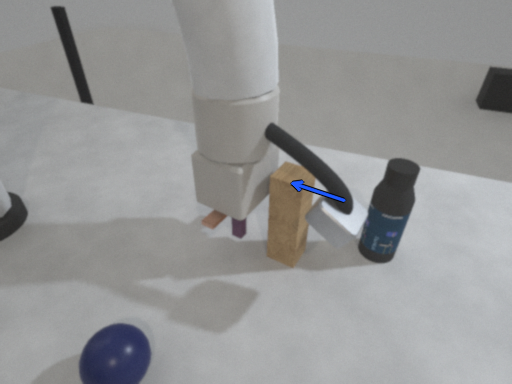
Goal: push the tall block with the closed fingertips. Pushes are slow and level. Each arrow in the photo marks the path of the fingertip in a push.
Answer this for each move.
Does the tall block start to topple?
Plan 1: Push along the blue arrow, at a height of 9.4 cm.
Yes
